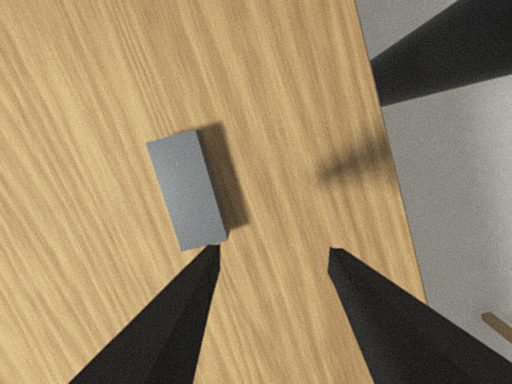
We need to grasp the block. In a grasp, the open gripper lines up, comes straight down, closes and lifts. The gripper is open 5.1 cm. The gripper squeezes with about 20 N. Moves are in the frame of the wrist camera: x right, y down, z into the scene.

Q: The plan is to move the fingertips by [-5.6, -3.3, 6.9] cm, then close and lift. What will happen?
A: It's held firmly, and lifts cleanly.

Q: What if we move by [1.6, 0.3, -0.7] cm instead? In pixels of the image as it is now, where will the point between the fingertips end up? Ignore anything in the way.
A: [311, 268]

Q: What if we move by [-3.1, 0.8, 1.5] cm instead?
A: [212, 266]

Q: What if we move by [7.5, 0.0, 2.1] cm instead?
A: [409, 249]
